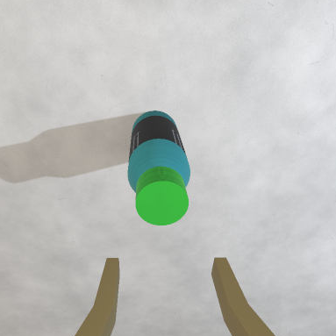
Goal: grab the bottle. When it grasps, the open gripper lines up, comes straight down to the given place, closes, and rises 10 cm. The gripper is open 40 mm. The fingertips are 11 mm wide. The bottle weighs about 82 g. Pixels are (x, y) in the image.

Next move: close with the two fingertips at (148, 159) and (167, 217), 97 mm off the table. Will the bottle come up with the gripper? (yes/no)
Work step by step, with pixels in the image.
Way in: clear.
The fingers overlap it by 14 mm from their tips.
Width at the pads: 27 mm
Once gripped, the pads press on it head-on.
Weight: about 82 g
Center of mass: (157, 157), 1 mm horizontally from the middle of where it's gripped
The pads can hold that.
Answer: yes
